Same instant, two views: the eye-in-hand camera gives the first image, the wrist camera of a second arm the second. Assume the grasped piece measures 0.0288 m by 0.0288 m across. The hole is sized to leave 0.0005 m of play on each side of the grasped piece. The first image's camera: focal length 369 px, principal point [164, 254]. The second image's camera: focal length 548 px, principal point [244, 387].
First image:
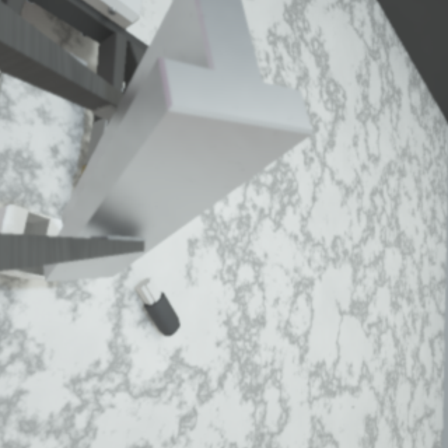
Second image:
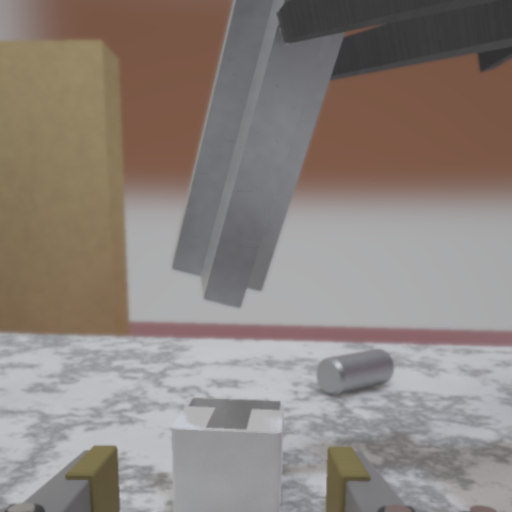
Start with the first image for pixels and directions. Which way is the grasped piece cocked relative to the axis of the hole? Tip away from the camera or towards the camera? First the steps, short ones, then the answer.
Tip at [76, 247]
50 mm back along its center line: [112, 200]
If it were straight, that would be at [148, 239]
The difference has a component of 25.3 px towards the camera
At about 2.51 px/mm, that's 25.3 / 2.51 = 10.1 mm
Its back end leans asin(10.1 / 50) = 12° that way, so its tip points away from the camera
So: away
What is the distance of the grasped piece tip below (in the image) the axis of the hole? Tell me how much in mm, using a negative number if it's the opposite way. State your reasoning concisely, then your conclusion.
Tip at [76, 247], hole at [32, 243]
Gap along the axis ≈ 38.6 mm
Pushed straight in, it lands at [40, 250]
Its miss has a component of 7.9 px down in the image
Scale that way ≈ 1.98 px/mm
Offset = 7.9 / 1.98 = 4.0 mm
So: 4.0
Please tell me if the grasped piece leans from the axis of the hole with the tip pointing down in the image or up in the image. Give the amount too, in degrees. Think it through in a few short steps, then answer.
Tip at [76, 247]
50 mm back along its center line: [112, 200]
If it were straight, that would be at [148, 239]
The difference has a component of 43.0 px up in the image
At about 3.12 px/mm, that's 43.0 / 3.12 = 13.8 mm
Its back end leans asin(13.8 / 50) = 16° that way, so its tip points down in the image
So: 16° down
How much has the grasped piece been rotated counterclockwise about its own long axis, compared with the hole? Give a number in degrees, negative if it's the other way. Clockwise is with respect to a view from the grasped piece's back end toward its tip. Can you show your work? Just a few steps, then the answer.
Across its tip, its midline runs from [43, 247] to [107, 246]
Matched to the hole, that would run from [43, 240] to [107, 253]
So it's rolled about 14° counterclockwise
So: 14
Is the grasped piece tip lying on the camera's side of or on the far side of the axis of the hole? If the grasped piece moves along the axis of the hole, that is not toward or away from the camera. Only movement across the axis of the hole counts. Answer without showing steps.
far side
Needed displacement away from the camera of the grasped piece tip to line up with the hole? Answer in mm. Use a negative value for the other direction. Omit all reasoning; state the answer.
-3.5
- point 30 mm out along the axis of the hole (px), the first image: [59, 239]
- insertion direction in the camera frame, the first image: [-0.65, 0.03, 0.76]
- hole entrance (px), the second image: [231, 412]
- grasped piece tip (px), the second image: [218, 287]
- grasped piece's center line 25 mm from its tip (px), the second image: [241, 205]
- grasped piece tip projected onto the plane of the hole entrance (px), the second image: [218, 409]
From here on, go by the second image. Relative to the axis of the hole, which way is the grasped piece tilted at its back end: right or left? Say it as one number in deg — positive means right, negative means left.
15
